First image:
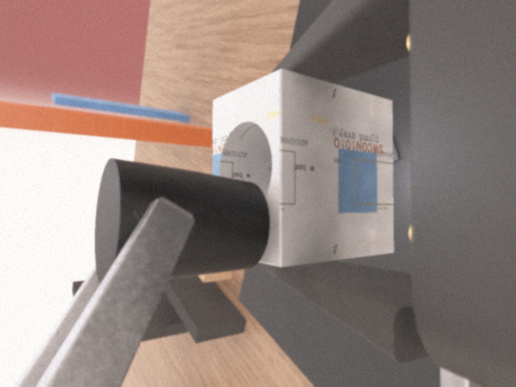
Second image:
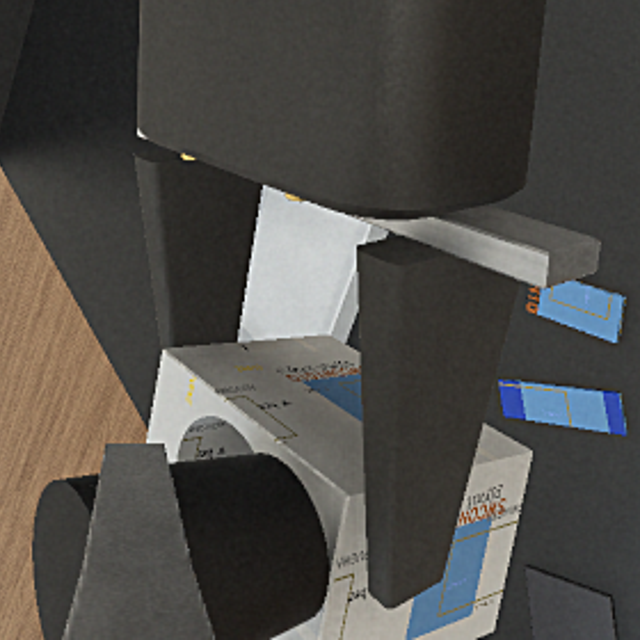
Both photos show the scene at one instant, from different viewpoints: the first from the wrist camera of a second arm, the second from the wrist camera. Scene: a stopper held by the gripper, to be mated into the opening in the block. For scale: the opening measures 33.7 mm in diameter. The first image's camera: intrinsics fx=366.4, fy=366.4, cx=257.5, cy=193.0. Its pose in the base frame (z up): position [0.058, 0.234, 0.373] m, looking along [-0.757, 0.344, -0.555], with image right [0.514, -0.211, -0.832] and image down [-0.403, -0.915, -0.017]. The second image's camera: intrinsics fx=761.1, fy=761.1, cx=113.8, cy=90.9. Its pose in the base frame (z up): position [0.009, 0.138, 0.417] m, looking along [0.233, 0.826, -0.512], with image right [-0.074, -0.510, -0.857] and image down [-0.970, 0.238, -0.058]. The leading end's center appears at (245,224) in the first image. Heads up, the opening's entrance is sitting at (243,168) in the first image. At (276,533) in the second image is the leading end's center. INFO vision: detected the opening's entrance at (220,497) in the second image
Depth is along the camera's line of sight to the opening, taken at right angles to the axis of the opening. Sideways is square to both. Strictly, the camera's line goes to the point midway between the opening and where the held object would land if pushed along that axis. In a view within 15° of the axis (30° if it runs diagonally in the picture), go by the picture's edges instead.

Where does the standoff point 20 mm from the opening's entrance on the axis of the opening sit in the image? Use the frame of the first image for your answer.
(192,164)
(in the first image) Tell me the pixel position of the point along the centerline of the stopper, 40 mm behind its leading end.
(124,221)
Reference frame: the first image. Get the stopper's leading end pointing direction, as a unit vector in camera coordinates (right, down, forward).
[0.84, 0.07, 0.54]
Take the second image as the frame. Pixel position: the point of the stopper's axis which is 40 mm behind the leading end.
(96,584)
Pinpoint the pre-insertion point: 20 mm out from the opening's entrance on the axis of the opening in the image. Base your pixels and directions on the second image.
(146,513)
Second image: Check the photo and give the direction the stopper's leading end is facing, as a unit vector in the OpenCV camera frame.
[0.89, 0.05, 0.46]
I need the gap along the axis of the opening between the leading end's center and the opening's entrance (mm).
2.7 mm
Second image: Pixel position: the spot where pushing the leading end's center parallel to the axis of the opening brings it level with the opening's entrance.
(286,531)
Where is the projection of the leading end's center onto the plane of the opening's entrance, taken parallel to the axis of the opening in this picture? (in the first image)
(251,224)
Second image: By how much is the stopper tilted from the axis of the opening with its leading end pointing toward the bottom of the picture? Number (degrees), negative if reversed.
-0.8
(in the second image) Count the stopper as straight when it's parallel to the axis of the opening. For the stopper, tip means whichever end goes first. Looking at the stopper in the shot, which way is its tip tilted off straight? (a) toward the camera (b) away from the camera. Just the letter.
a
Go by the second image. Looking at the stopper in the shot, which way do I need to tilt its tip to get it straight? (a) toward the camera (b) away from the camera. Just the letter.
b
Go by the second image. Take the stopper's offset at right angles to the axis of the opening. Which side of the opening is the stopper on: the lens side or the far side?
the lens side
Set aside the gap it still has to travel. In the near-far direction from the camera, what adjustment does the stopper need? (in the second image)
Move it farther from the camera.
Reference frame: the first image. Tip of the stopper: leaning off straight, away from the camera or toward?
Toward
